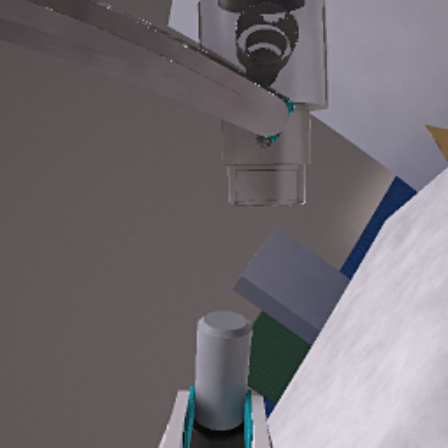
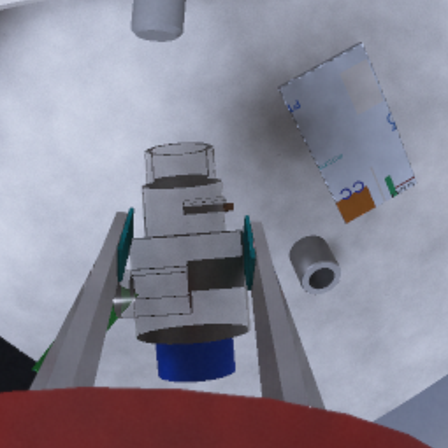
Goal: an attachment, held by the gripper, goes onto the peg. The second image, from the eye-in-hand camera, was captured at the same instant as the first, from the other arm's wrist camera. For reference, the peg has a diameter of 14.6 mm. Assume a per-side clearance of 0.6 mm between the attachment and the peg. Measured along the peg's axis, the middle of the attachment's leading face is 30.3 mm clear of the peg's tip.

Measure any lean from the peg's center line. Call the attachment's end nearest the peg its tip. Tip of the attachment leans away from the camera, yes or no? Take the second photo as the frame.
Yes
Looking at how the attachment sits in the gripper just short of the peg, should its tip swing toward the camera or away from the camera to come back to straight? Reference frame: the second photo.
Its tip should swing 6.5° toward the camera.
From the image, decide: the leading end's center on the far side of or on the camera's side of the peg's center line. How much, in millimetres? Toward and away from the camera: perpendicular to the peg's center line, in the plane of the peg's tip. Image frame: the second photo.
Far side, 7.8 mm
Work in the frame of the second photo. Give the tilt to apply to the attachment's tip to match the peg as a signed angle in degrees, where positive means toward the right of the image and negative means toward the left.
+8.0°
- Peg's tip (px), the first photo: [225, 320]
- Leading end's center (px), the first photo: [267, 202]
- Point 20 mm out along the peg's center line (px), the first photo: [230, 247]
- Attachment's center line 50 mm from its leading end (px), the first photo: [261, 11]
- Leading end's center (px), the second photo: [178, 149]
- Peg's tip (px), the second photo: [156, 36]
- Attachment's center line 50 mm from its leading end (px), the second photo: [192, 326]
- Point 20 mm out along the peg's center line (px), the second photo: [150, 107]
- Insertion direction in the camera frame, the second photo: [0.07, -1.00, 0.01]
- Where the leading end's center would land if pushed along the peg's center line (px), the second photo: [186, 45]
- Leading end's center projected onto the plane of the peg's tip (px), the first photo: [257, 310]
